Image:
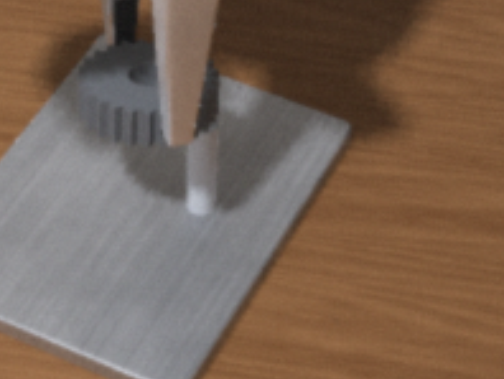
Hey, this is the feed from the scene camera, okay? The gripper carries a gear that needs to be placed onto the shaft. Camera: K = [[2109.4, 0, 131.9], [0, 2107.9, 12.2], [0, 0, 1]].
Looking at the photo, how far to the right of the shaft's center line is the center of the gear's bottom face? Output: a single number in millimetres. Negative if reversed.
-16.3
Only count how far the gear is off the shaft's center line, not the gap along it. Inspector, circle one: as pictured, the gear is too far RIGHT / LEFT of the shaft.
Left
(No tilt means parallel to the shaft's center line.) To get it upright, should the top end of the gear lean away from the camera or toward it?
toward
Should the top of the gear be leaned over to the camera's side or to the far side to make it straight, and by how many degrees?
To the camera's side, 12 degrees.
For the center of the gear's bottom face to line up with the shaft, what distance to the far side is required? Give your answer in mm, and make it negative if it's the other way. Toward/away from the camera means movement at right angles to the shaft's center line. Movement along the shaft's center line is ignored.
3.8
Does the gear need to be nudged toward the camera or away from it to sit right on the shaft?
Away from it
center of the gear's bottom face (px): (147, 108)
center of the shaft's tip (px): (203, 122)
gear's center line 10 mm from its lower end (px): (148, 79)
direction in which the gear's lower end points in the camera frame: [-0.01, 0.87, 0.50]
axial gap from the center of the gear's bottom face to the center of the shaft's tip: 8.9 mm
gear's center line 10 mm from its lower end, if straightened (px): (148, 83)
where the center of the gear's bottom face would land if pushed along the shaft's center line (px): (147, 130)
